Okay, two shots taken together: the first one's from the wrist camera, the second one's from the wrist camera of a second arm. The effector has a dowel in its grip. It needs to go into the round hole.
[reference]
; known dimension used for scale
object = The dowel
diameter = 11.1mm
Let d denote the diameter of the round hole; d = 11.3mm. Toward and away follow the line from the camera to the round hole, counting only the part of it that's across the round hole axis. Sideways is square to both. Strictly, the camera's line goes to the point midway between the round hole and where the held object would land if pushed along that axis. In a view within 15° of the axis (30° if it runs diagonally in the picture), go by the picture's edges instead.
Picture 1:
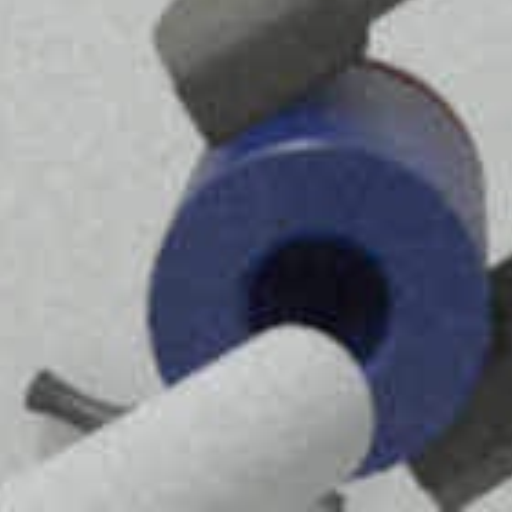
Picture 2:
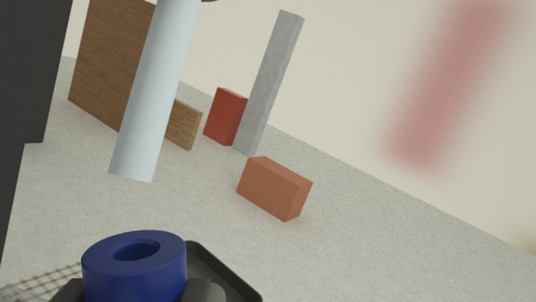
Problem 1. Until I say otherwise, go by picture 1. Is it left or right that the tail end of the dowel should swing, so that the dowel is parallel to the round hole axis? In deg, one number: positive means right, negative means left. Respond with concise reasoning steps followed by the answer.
Tip at x=300, y=409
10 mm back along its center line: x=230, y=455
If it were straight, that would be at x=289, y=465
The difference has a component of 59.7 px left
At about 15.45 px/mm, that's 59.7 / 15.45 = 3.9 mm
Its tail end leans asin(3.9 / 10) = 23° that way, so its tip points right
=> +23
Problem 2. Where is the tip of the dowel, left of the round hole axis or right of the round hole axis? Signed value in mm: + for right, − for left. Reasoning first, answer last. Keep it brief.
Tip at x=300, y=409, round hole at x=317, y=314
Gap along the axis ≈ 20.1 mm
Pushed straight in, it lands at x=318, y=315
Its miss has a component of 1.0 px right
Scale that way ≈ 12.92 px/mm
Offset = 1.0 / 12.92 = 0.1 mm
=> +0.1
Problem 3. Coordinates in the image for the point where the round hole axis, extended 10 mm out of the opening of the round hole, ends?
x=308, y=358
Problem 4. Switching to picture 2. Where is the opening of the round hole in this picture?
x=135, y=249
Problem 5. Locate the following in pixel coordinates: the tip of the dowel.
x=129, y=177
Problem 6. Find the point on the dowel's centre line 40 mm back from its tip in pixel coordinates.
x=170, y=34
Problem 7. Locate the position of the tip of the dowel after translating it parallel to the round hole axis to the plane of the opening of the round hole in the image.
x=134, y=249
